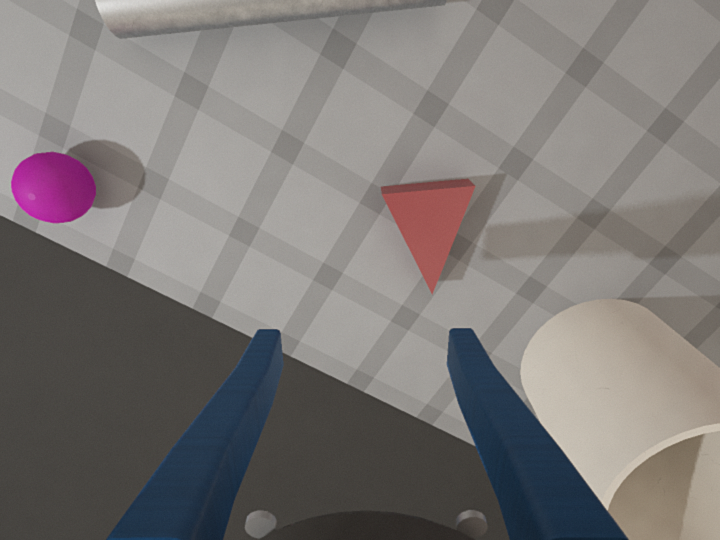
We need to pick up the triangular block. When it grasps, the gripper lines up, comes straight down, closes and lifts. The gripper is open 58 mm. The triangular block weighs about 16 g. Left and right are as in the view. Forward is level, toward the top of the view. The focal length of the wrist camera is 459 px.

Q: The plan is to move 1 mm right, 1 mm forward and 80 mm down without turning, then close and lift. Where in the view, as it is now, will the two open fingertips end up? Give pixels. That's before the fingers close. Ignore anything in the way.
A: (309, 261) and (423, 260)

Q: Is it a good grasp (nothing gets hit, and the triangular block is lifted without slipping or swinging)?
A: No

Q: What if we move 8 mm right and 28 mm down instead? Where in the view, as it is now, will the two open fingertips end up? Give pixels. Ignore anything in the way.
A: (313, 311) and (456, 310)

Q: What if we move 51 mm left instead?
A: (138, 348) and (302, 347)
